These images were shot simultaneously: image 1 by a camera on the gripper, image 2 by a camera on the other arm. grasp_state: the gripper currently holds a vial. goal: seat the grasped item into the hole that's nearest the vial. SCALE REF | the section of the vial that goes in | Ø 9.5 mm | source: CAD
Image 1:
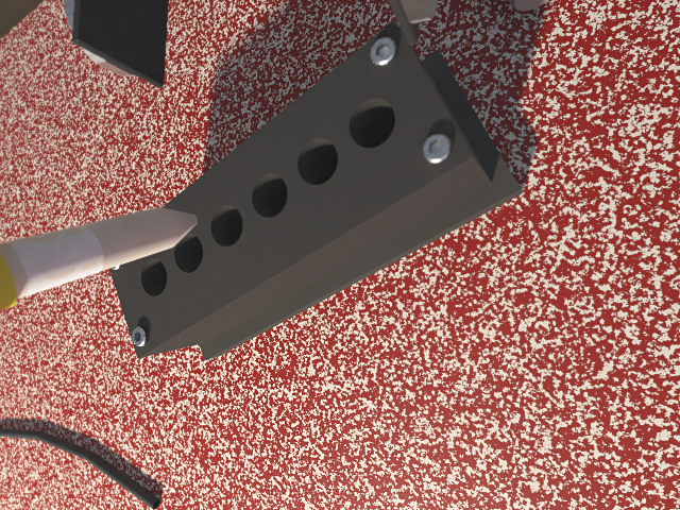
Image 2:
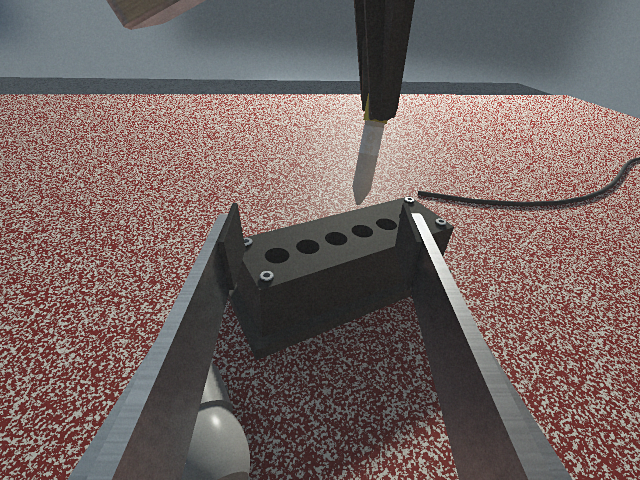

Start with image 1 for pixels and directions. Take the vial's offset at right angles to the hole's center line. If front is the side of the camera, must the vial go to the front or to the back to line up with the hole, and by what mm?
To the back, 4.5 mm.
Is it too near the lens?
Yes
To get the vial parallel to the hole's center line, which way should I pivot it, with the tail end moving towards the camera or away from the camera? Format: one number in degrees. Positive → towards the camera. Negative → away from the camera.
+4.2
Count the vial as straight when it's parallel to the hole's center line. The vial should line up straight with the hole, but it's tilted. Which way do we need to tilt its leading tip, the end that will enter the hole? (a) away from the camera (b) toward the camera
a
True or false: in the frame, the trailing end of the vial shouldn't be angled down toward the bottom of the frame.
True
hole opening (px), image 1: [226, 226]
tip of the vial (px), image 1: [194, 219]
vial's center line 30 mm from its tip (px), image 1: [63, 256]
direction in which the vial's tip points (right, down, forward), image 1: [0.53, -0.29, 0.80]
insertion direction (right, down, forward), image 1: [0.45, 0.02, 0.89]
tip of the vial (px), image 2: [358, 204]
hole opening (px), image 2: [362, 231]
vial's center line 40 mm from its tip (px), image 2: [374, 122]
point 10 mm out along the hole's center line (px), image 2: [365, 215]
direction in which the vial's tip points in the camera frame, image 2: [-0.16, 0.94, 0.31]
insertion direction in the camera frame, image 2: [-0.07, 0.80, 0.60]
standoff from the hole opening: 0.0163 m
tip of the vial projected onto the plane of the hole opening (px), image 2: [353, 230]
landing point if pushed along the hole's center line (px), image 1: [239, 225]
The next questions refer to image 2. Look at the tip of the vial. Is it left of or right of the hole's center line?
left
